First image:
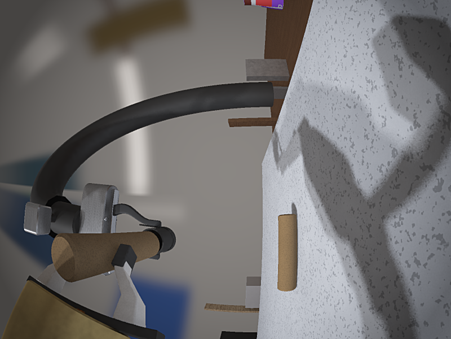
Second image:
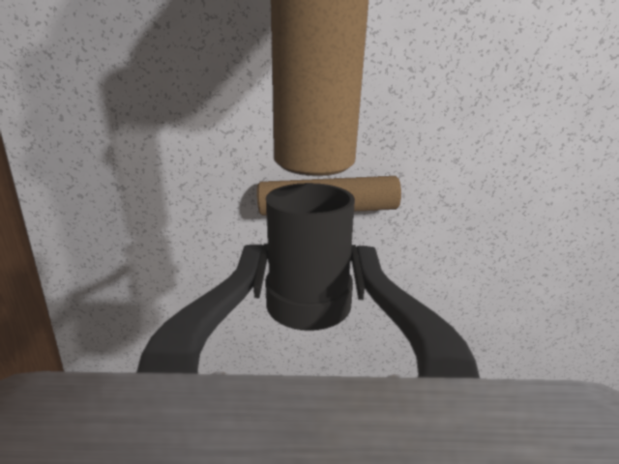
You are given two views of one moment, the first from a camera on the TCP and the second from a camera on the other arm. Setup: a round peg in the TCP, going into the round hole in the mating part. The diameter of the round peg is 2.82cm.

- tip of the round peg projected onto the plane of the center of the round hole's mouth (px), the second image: (313, 195)
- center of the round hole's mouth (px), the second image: (310, 197)
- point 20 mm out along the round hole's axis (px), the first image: (143, 243)
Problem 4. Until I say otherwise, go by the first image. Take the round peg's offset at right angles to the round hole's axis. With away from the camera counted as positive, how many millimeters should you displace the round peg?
1.7 mm
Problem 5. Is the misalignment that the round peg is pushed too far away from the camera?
No
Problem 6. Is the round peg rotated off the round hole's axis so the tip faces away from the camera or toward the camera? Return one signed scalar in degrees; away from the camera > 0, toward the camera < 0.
-3
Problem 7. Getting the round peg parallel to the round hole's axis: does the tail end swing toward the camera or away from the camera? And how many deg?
3 degrees toward
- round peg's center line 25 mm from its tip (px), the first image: (137, 246)
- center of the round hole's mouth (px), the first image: (150, 241)
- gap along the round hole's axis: 11.5 mm
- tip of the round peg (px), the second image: (314, 164)
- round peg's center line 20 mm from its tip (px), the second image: (316, 104)
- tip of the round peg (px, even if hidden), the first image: (148, 244)
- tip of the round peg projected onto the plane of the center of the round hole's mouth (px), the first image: (152, 243)
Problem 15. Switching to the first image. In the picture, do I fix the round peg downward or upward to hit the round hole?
Fix it upward in the picture.
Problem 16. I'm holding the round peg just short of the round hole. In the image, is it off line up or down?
down
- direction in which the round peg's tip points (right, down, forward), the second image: [-0.02, 0.88, 0.48]
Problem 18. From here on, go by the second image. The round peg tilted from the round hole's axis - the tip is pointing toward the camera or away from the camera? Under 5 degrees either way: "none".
none
